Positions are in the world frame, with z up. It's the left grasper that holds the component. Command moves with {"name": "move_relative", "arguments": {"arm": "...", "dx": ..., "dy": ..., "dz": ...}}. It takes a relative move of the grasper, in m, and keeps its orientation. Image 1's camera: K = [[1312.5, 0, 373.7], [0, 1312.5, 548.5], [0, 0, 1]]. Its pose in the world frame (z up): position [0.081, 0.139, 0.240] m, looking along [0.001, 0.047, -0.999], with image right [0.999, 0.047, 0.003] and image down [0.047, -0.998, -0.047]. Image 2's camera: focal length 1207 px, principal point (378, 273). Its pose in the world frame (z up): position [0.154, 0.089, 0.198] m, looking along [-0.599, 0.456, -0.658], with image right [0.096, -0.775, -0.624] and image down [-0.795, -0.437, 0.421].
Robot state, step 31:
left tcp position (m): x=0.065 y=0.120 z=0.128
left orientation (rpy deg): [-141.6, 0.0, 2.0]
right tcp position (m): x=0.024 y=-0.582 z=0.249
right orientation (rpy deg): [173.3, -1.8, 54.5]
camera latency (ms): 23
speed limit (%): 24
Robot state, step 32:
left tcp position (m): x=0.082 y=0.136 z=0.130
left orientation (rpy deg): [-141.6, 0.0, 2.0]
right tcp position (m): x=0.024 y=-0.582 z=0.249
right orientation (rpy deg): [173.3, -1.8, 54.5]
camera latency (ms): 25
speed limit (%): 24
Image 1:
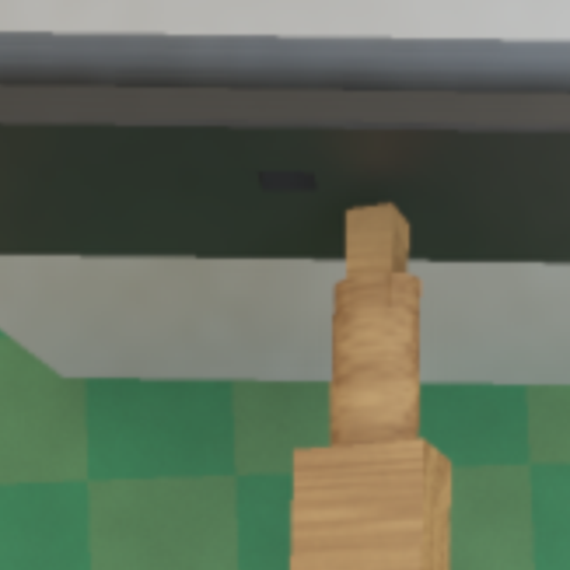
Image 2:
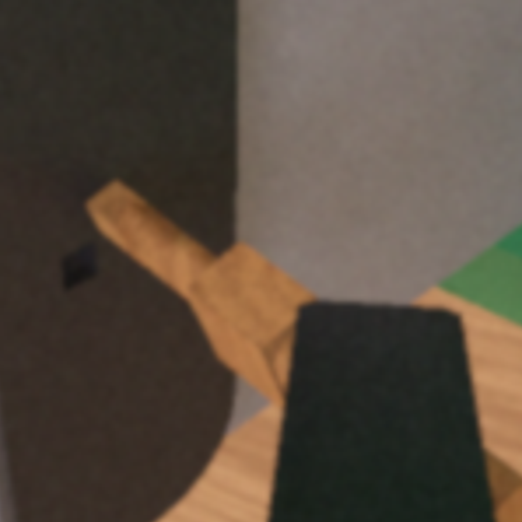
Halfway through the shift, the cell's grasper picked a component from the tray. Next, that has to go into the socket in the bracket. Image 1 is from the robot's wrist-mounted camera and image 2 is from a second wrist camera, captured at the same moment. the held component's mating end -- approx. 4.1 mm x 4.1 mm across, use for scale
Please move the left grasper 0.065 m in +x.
{"name": "move_relative", "arguments": {"arm": "left", "dx": 0.065, "dy": 0.000, "dz": 0.000}}

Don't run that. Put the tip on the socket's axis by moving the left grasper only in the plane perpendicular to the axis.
{"name": "move_relative", "arguments": {"arm": "left", "dx": -0.008, "dy": 0.000, "dz": 0.003}}
